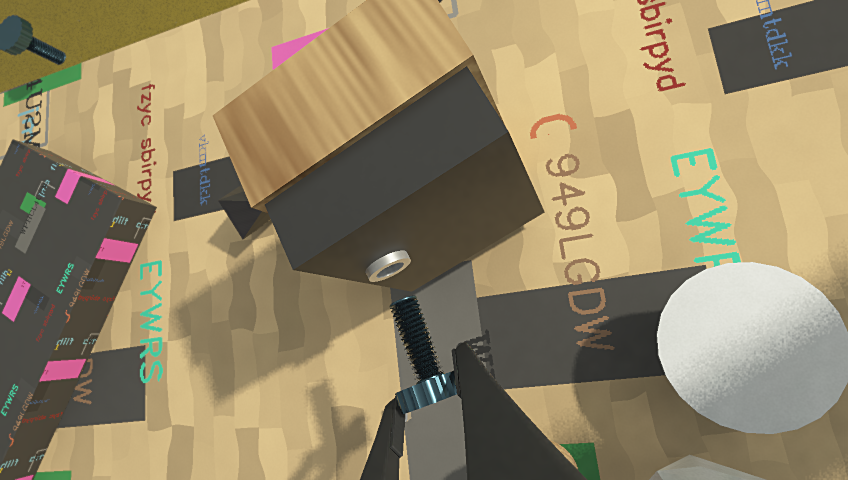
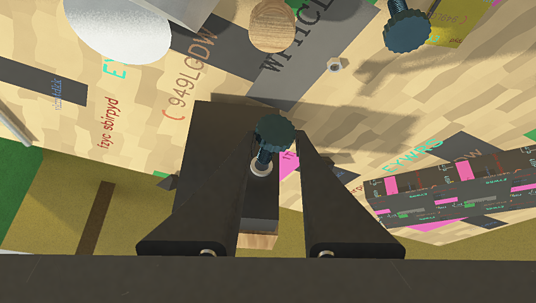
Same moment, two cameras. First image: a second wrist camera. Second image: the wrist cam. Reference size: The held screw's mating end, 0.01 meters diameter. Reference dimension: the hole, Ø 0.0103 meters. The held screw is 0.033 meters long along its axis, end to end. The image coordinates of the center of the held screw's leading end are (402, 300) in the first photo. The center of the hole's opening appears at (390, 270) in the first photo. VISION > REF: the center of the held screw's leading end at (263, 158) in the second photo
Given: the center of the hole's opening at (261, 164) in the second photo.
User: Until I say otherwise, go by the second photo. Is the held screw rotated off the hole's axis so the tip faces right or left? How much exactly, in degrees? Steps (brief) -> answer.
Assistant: Tip at (263, 158)
30 mm back along its center line: (275, 132)
If it were straight, that would be at (269, 131)
The difference has a component of 6.2 px right
At about 1.69 px/mm, that's 6.2 / 1.69 = 3.7 mm
Its back end leans asin(3.7 / 30) = 7° that way, so its tip points left
So: left, 7°
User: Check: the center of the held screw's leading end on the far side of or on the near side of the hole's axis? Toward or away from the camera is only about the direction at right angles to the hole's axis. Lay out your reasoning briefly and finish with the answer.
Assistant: The second photo: tip at (263, 158), hole at (261, 164)
The first photo: tip at (402, 300), hole at (390, 270)
Let g be the gap along the axis, d the offset away from the second photo's camera, and s the offset to the right in the second photo
s ≈ 0.4 mm
In the second photo it looks 4.2 mm out along the axis: 0.52 g + 0.85 d = 4.2
In the first photo it looks 10.8 mm out along the axis: 0.96 g + 0.27 d + 0.04 s = 10.8
Solving: g = 11.9 mm, d = -2.3 mm
So: near side
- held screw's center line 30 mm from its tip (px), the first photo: (434, 390)
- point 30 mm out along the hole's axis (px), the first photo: (430, 350)
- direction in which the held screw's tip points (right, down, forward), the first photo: [-0.34, -0.90, 0.27]
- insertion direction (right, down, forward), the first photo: [-0.45, -0.84, 0.30]
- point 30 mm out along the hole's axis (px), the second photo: (266, 140)
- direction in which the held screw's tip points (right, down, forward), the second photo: [-0.24, 0.53, 0.81]
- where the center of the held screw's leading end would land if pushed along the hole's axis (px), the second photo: (261, 167)
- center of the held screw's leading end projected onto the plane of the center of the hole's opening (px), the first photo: (387, 269)
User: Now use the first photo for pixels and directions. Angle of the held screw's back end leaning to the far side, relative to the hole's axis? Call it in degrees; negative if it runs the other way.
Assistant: +2
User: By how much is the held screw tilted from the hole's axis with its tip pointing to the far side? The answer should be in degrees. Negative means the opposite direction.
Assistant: -2
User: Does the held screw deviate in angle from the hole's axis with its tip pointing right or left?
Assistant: right
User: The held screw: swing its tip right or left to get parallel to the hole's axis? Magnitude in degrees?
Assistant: left, 7°
